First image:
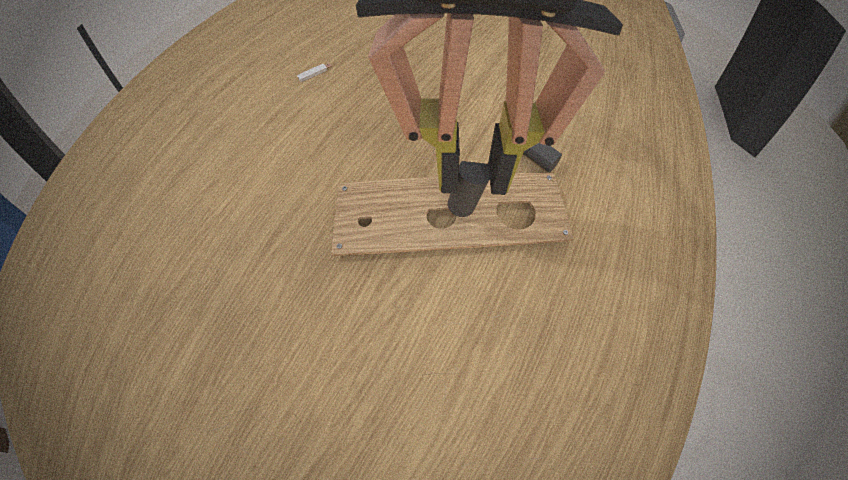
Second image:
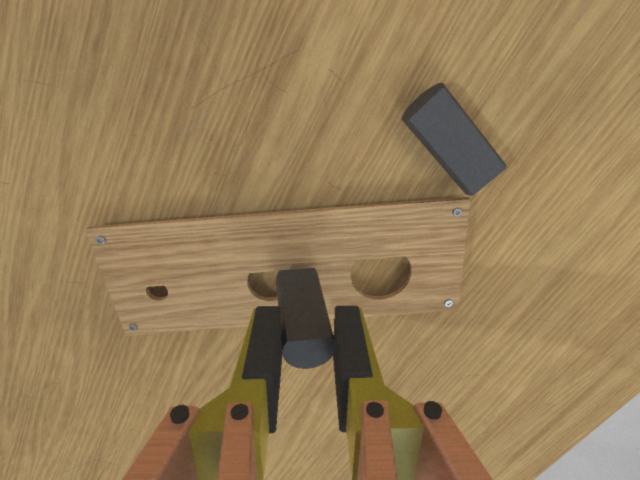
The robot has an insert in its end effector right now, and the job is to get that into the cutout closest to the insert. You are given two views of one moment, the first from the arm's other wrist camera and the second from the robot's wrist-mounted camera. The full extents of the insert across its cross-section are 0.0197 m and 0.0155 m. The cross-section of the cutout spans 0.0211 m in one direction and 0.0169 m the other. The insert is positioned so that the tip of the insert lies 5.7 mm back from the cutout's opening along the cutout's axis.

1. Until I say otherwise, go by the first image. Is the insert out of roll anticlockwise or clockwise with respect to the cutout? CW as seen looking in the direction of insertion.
clockwise

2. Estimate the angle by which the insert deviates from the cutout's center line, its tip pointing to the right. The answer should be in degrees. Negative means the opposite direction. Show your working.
Tip at (461, 204)
30 mm back along its center line: (470, 181)
If it were straight, that would be at (464, 177)
The difference has a component of 6.5 px to the right
At about 1.62 px/mm, that's 6.5 / 1.62 = 4.0 mm
Its tail end leans asin(4.0 / 30) = 8° that way, so its tip points to the left
So: -8

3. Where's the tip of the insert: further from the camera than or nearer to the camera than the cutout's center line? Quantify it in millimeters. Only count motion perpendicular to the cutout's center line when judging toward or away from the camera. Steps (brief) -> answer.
The first image: tip at (461, 204), cutout at (441, 215)
The second image: tip at (297, 278), cutout at (268, 283)
Let g be the gap along the axis, d the offset away from the first image's camera, and s the offset to the right in the first image
s ≈ 13.5 mm
In the first image it looks 8.0 mm out along the axis: 0.52 g + 0.85 d - 0.05 s = 8.0
In the second image it looks -3.9 mm out along the axis: 0.55 g - 0.83 d - 0.1 s = -3.9
Solving: g = 5.6 mm, d = 6.8 mm
So: further, 6.8 mm

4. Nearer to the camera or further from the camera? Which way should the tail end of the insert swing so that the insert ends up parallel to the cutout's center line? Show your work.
If it were straight, the insert would be seen about 34° from end-on
It's seen about 30° from end-on
Its tail end leans 34 - 30 = 4° nearer to the camera, so its tip points further from the camera
So: further
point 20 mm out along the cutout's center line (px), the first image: (441, 199)
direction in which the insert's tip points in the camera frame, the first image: [-0.09, 0.36, 0.93]
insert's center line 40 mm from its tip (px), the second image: (308, 343)
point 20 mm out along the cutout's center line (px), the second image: (264, 307)
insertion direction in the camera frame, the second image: [-0.03, -0.44, 0.90]
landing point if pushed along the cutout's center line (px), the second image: (297, 272)
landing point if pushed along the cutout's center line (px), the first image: (460, 208)
